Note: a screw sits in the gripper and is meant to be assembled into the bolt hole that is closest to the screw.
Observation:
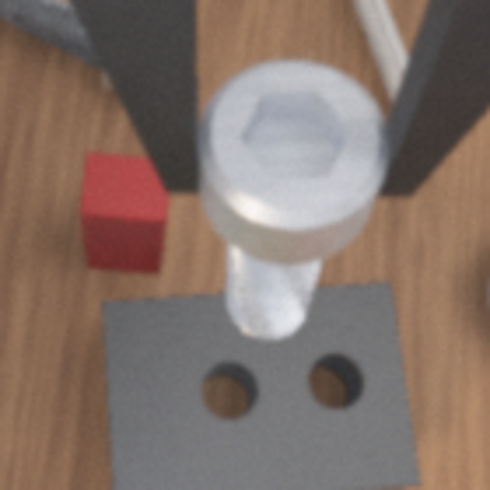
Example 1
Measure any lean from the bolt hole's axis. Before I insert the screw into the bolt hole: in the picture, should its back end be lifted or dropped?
Dropped
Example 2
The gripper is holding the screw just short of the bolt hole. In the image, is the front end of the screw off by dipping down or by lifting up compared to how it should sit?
down
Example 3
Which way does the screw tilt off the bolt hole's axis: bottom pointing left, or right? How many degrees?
right, 5 deg
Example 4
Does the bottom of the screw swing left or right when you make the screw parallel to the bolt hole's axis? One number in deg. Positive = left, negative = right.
5
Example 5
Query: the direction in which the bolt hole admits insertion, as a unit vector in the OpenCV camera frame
[-0.13, 0.30, 0.95]
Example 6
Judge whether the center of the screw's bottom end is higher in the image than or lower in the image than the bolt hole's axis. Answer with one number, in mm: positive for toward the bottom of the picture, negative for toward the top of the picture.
-3.8
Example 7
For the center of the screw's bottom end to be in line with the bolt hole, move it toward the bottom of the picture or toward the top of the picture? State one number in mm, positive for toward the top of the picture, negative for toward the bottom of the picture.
-3.8
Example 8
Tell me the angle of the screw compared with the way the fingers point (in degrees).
0 deg
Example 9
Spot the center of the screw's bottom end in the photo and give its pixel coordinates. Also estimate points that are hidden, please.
[266, 300]
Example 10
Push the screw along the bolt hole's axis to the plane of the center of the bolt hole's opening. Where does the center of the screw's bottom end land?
[221, 376]
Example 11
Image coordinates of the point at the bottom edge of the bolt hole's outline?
[229, 420]
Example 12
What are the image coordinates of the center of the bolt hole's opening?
[229, 390]
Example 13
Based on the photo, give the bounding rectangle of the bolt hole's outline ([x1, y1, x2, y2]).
[200, 361, 258, 420]
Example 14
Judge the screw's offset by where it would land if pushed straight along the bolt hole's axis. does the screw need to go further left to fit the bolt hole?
no
